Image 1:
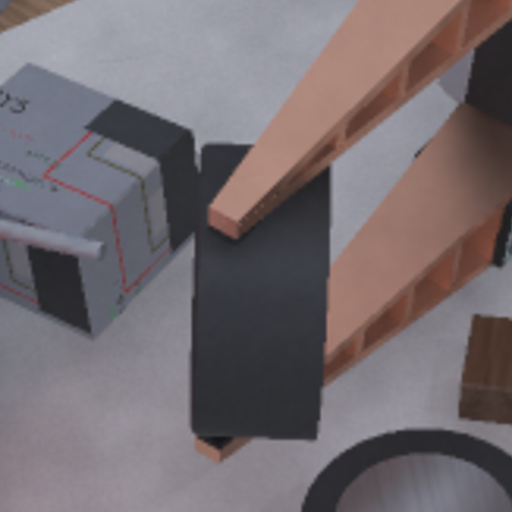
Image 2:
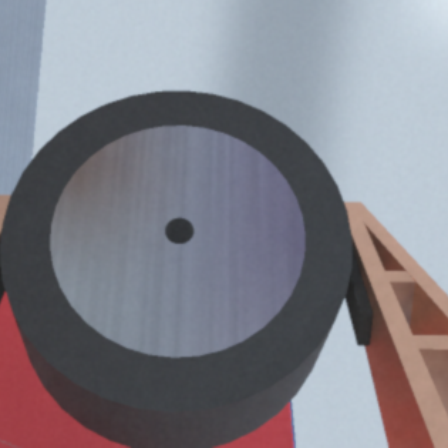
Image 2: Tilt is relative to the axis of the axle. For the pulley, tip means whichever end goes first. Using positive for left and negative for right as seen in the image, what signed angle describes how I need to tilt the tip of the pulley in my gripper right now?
2.8°
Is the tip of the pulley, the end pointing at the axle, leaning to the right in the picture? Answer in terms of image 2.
Yes
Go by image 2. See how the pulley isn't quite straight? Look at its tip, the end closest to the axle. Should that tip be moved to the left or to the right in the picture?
Left
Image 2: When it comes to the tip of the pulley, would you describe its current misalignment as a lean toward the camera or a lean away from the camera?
Away
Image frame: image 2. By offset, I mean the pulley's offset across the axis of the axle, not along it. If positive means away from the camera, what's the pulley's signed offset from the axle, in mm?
-0.7 mm
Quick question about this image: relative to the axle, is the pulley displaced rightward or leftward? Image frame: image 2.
It's displaced leftward.
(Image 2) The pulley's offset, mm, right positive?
-3.9 mm
